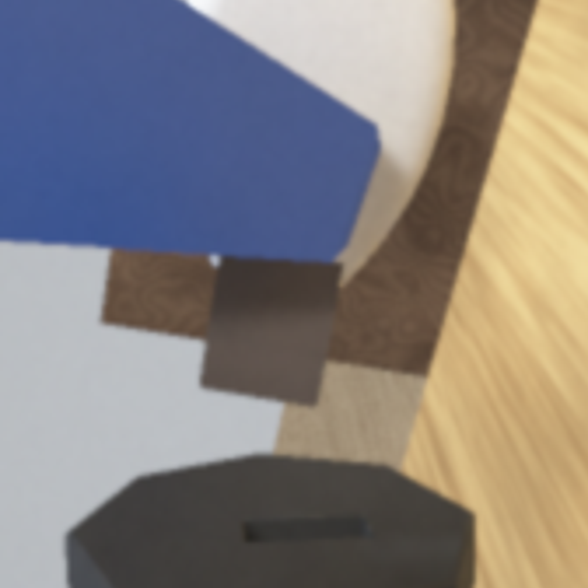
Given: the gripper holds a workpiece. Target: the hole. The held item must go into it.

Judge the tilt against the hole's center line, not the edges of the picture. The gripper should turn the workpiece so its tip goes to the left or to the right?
So the tip goes to the right.
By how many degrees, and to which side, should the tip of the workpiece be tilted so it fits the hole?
11° to the right
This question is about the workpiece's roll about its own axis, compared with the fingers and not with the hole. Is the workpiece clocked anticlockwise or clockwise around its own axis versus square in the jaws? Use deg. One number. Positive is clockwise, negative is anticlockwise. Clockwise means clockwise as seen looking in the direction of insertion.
6
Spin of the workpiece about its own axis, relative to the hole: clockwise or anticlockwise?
clockwise
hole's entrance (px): [305, 527]
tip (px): [258, 391]
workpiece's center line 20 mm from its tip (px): [299, 150]
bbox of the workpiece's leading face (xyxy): [201, 376, 314, 407]
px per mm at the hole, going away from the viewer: 4.8
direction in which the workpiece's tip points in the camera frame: [-0.16, 0.97, 0.19]
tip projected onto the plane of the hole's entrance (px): [261, 527]
